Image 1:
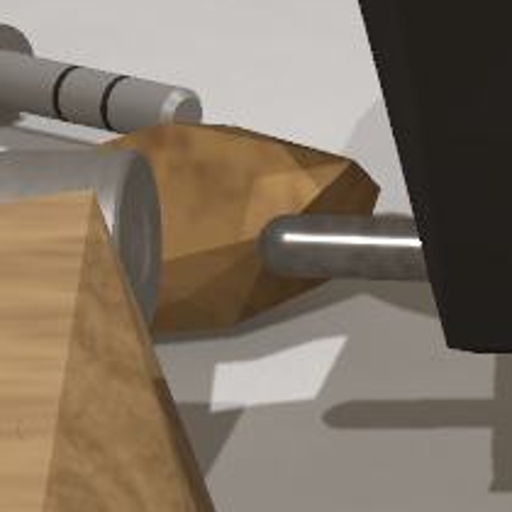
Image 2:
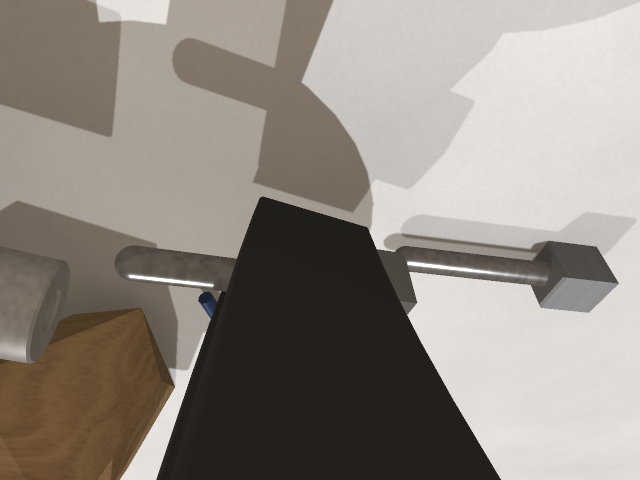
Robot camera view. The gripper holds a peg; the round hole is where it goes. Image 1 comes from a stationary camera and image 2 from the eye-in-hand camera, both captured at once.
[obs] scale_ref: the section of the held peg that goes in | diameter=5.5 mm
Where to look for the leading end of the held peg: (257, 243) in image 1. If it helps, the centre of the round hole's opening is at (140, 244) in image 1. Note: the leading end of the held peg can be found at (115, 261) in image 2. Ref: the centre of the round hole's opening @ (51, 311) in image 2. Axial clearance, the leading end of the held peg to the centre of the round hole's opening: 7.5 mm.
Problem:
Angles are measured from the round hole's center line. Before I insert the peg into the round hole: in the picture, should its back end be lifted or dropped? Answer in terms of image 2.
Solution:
Dropped

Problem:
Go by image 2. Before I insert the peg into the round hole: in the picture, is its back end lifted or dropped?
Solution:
Lifted

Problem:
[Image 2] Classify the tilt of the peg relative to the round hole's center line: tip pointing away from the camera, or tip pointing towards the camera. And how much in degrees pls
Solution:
2° away

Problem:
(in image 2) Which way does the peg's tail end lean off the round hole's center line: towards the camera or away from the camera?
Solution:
Towards

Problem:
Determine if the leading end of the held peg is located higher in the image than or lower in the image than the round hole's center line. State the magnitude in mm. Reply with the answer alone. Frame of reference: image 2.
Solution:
9.4 mm higher

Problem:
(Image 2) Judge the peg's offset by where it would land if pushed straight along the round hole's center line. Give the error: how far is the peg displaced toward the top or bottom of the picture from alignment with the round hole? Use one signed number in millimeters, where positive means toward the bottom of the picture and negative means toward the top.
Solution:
-9.4 mm

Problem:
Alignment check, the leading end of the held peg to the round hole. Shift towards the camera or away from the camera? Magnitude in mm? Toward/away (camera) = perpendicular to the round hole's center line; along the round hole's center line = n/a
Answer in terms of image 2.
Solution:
7.0 mm away

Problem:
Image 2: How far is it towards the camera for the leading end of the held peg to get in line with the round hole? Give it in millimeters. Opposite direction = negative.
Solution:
-7.0
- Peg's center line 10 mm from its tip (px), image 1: (373, 248)
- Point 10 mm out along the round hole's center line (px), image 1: (257, 243)
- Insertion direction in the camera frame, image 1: [-1.00, 0.01, 0.07]
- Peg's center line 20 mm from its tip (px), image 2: (247, 276)
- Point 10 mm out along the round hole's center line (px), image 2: (118, 324)
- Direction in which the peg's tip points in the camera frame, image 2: [-0.95, -0.14, -0.27]
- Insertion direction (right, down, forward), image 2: [-0.93, -0.26, -0.28]
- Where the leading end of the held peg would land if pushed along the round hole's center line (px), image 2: (61, 248)
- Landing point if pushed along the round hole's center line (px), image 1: (173, 244)

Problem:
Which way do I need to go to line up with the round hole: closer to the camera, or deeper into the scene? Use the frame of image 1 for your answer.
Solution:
Closer to the camera.

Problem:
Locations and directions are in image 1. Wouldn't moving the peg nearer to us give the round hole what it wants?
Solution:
Yes
